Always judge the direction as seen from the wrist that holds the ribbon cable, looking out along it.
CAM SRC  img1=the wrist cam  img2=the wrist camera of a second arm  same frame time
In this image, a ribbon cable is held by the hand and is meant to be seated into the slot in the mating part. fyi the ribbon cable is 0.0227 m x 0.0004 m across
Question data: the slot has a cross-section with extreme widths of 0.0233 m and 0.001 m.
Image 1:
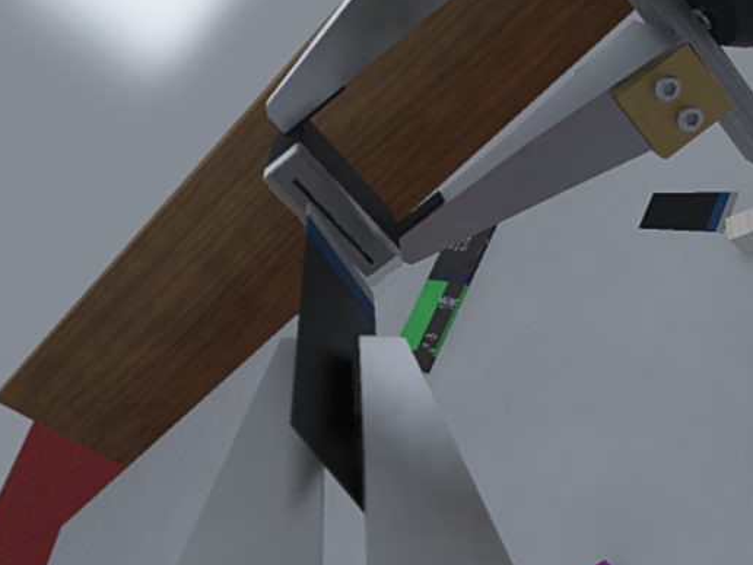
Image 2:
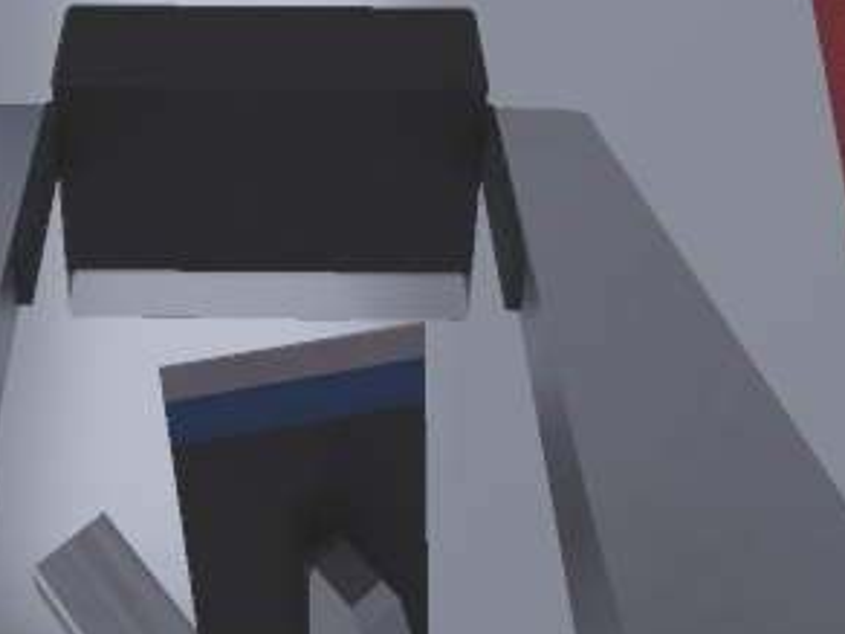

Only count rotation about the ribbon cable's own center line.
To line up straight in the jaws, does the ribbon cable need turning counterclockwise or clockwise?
Clockwise

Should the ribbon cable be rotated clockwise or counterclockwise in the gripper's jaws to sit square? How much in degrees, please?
Clockwise, 31 degrees
